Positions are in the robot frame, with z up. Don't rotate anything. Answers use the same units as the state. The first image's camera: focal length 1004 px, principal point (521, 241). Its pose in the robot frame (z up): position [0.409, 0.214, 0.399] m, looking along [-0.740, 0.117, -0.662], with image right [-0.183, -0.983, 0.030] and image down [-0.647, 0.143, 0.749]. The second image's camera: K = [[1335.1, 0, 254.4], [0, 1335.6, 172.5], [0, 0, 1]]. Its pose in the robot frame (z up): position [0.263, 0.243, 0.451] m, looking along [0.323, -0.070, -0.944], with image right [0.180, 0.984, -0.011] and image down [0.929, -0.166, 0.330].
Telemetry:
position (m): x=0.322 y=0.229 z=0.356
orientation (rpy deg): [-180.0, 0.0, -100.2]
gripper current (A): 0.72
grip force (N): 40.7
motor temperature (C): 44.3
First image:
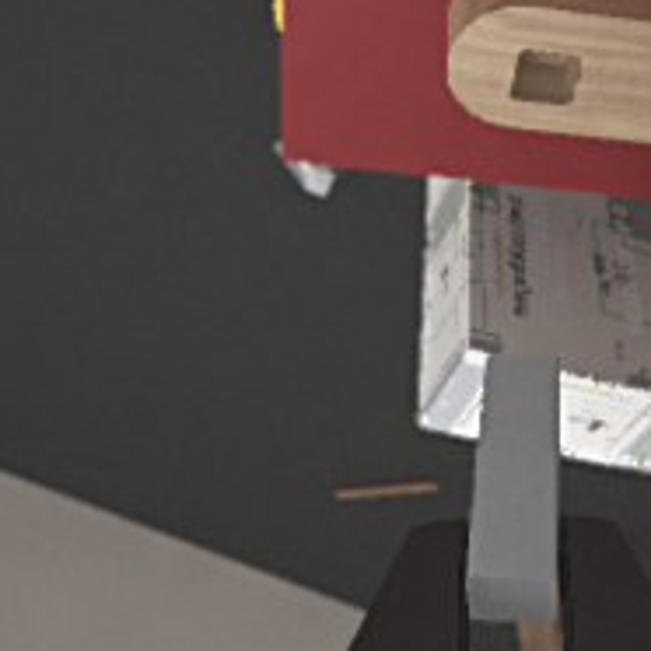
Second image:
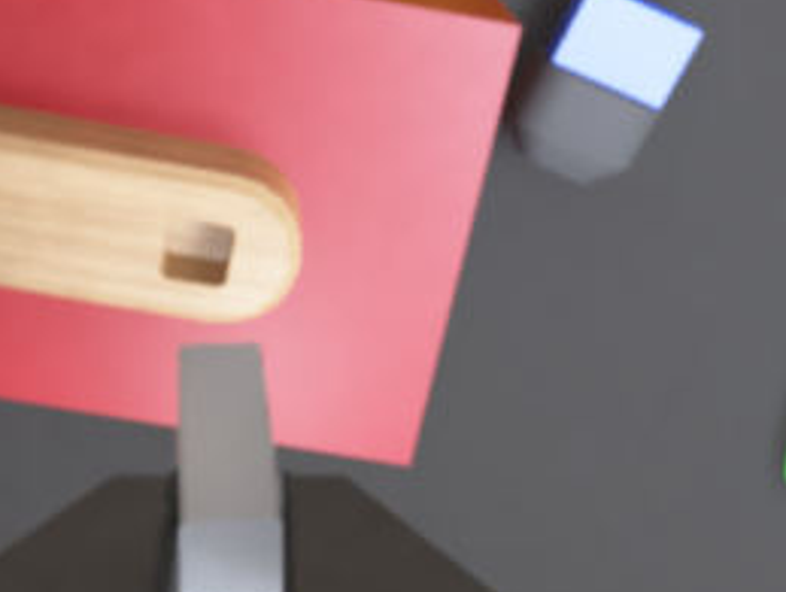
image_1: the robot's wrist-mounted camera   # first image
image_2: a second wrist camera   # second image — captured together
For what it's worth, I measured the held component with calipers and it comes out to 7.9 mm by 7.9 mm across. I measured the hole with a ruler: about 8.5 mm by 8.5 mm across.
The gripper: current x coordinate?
0.322
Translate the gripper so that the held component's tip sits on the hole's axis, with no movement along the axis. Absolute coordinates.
x=0.326 y=0.224 z=0.356
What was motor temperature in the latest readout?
44.3 C
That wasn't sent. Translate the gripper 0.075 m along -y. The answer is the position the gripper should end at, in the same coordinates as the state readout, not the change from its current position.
x=0.322 y=0.154 z=0.356
